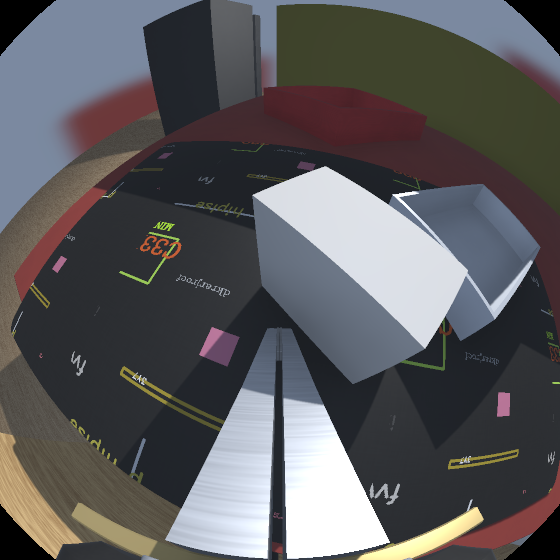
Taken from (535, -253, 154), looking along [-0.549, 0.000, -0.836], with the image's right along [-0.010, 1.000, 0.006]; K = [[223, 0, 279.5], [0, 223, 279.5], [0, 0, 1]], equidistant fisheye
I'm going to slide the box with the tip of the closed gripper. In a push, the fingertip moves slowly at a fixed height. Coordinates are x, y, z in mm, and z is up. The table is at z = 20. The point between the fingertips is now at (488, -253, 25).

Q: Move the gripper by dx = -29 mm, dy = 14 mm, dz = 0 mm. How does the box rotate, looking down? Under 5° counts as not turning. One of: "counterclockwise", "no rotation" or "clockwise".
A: clockwise
